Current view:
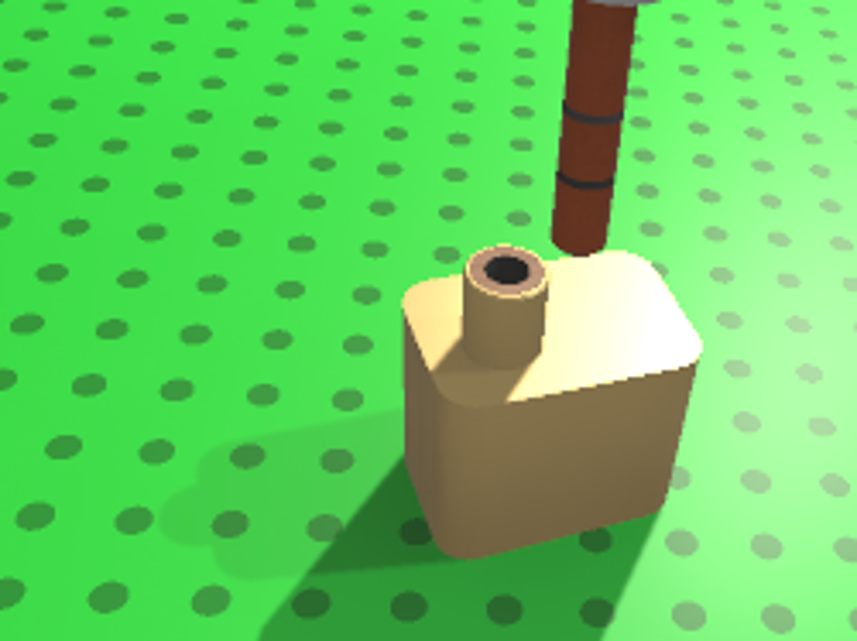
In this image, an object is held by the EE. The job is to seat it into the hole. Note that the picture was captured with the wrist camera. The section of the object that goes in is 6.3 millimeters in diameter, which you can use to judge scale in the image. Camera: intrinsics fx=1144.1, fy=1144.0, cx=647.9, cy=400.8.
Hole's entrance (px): (507, 270)
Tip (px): (577, 246)
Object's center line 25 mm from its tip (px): (602, 31)
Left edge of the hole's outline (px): (484, 268)
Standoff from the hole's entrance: 24.8 mm
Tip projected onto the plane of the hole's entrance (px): (559, 402)
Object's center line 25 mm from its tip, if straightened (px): (602, 40)

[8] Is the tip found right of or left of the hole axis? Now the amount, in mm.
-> Right, 8.5 mm

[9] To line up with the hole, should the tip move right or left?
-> Left

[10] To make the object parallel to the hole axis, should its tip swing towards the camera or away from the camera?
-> Away

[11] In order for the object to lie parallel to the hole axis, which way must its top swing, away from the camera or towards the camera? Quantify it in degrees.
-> Towards, 5 degrees

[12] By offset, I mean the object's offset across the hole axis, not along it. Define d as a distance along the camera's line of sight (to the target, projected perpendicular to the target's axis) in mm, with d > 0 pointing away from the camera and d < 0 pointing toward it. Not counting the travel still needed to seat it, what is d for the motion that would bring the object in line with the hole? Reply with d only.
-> 25.5

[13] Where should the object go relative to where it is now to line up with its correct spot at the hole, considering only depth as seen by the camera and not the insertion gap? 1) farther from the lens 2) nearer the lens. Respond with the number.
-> 1
